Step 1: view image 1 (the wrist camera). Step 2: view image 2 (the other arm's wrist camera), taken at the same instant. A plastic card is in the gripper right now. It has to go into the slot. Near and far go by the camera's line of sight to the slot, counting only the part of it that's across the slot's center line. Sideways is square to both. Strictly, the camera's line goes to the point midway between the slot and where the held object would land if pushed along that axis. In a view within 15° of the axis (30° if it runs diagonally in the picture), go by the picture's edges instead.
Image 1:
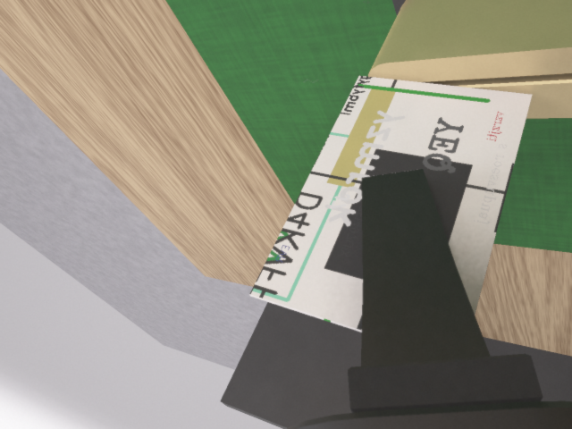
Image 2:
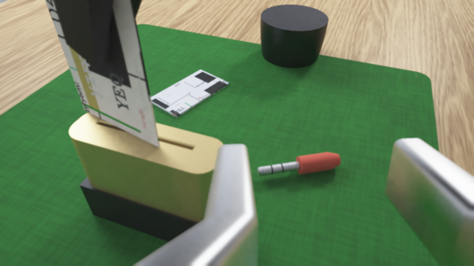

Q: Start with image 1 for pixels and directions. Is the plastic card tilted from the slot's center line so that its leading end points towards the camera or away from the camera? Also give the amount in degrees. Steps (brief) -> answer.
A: If it were straight, the plastic card would be seen about 43° from end-on
It's seen about 43° from end-on
Its back end leans 43 - 43 = 0°
=> 0°
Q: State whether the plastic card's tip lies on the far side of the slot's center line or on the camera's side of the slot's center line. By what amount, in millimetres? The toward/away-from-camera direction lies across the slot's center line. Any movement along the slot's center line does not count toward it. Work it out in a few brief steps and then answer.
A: Image 1: leading end at x=439, y=85, slot at x=485, y=82
Image 2: leading end at x=120, y=127, slot at x=143, y=134
Let g be the gap along the axis, d the offset away from image 1's camera, and s the offset to the right in image 1
s ≈ -12.7 mm
In image 1 it looks 3.7 mm out along the axis: 0.67 g + 0.74 d + 0.04 s = 3.7
In image 2 it looks 5.9 mm out along the axis: 0.77 g - 0.28 d - 0.57 s = 5.9
Solving: g = 0.2 mm, d = 5.5 mm
=> 5.5 mm to the far side
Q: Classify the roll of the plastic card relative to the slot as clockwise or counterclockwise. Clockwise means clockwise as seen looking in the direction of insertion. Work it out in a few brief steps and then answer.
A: Across its leading end, its midline runs from x=363, y=76 to x=527, y=94
Matched to the slot, that would run from x=366, y=89 to x=527, y=80
So it's rolled about 12° clockwise
=> clockwise
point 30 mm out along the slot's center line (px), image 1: x=461, y=155
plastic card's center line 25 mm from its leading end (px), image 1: x=417, y=142
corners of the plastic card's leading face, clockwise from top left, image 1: x=363, y=75, x=527, y=93, x=526, y=95, x=363, y=77
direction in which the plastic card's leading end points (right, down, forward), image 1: [0.40, -0.79, 0.46]
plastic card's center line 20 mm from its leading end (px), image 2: x=111, y=95
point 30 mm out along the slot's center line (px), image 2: x=132, y=83
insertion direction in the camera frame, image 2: [-0.01, 0.75, 0.66]
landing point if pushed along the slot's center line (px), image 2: x=120, y=127
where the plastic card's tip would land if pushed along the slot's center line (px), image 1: x=440, y=84
